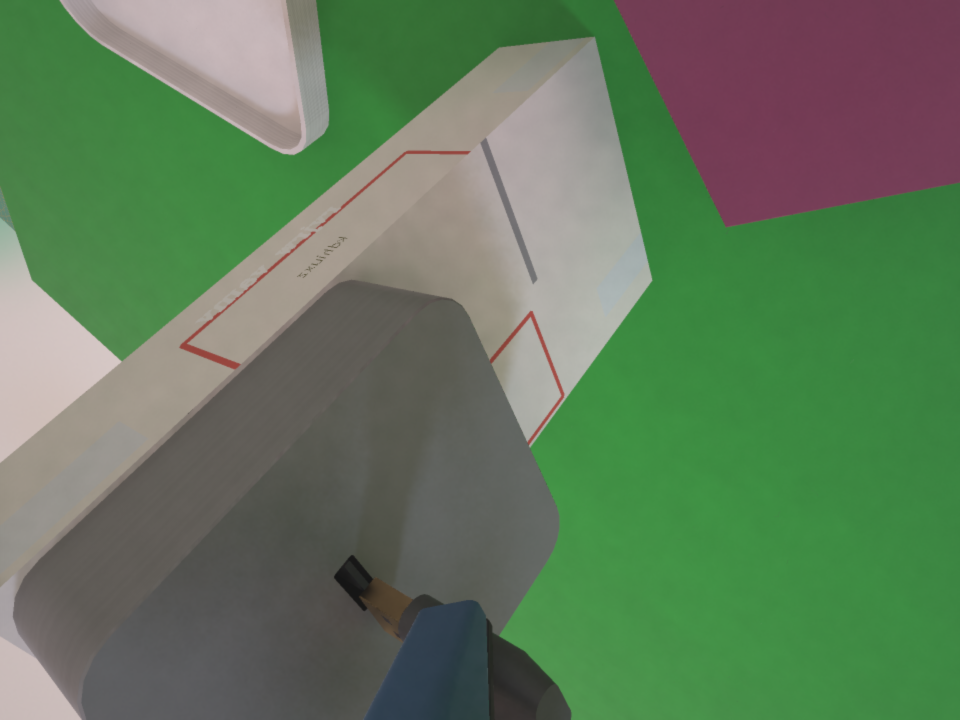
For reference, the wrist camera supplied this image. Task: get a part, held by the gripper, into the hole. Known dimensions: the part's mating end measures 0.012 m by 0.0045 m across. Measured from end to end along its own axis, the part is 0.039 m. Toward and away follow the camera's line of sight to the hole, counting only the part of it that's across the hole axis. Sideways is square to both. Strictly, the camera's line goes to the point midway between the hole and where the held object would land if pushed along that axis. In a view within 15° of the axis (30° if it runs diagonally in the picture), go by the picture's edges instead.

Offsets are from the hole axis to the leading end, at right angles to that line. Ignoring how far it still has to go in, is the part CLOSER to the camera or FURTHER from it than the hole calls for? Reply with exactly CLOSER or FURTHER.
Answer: FURTHER
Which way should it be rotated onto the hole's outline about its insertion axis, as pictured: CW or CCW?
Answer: CCW
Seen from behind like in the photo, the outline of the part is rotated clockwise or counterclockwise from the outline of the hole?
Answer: clockwise
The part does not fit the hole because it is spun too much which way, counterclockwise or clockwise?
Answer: clockwise
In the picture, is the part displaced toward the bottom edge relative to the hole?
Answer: Yes
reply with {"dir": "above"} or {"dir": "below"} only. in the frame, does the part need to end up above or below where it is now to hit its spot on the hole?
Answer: {"dir": "above"}
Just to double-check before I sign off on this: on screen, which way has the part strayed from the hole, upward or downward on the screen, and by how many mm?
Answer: Downward, 1.0 mm
